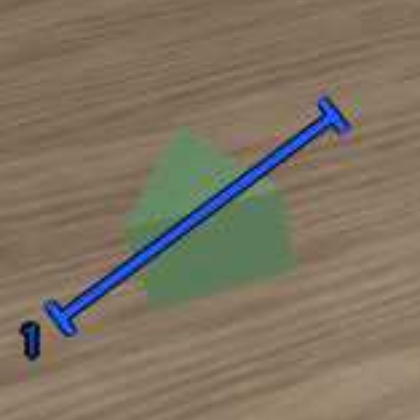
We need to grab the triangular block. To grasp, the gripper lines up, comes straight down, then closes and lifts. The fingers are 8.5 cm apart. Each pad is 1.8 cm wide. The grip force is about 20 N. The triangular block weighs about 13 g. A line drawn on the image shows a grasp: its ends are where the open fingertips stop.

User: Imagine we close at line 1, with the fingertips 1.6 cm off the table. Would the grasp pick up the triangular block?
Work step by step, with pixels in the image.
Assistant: Open fingertips: [60, 318] and [333, 115]
Way in: clear.
The fingers overlap it by 1.1 cm from their tips.
Width at the pads: 2.9 cm
Once gripped, the pads press on it head-on.
Weight: about 13 g
Center of mass: [205, 221], 0.3 cm horizontally from the middle of where it's gripped
The pads can hold that.
Answer: Yes
